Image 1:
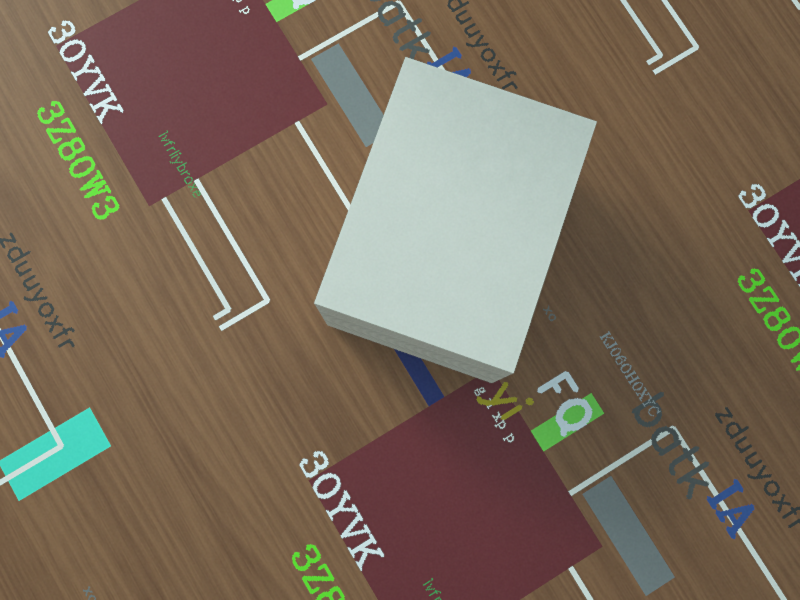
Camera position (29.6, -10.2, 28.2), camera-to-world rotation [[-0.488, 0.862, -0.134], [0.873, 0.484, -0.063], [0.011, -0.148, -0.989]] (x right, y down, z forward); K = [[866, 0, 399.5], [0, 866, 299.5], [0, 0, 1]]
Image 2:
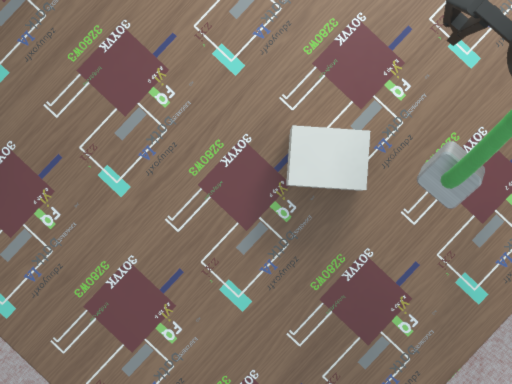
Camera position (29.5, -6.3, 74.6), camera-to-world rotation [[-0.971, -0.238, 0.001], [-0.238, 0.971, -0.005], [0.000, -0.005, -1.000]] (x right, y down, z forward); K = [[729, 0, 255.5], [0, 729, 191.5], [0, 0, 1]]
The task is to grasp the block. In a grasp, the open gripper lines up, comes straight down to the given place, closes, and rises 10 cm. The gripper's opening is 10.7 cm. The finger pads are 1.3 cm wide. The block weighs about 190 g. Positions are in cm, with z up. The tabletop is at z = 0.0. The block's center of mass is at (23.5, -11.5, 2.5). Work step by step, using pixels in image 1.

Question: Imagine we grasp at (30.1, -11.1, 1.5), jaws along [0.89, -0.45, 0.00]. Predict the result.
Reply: Open fingertips: (205, 529) and (499, 331)
Their height above the table: 1.5 cm
Way in: a finger hits the block at (503, 295).
Answer: A finger hits the block on the way in.
